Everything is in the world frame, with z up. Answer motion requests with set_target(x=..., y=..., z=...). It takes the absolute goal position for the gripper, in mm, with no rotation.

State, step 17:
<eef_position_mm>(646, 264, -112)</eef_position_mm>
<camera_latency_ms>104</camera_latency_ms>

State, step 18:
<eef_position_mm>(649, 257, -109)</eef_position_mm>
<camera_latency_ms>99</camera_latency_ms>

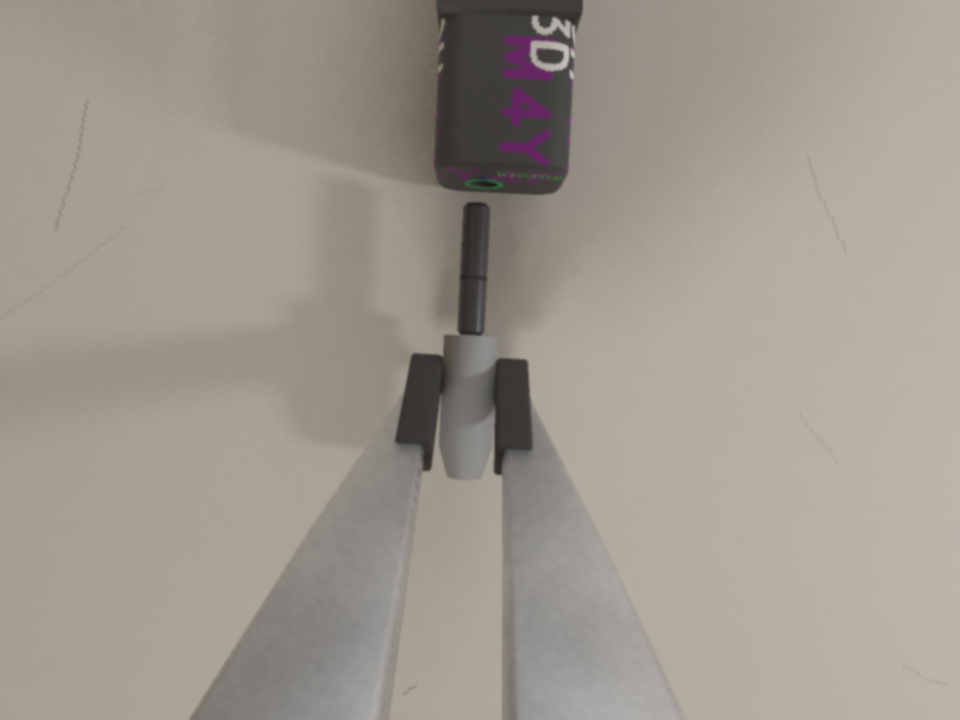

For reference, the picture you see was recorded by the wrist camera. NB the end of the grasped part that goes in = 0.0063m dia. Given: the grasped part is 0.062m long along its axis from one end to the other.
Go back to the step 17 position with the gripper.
set_target(x=646, y=264, z=-112)
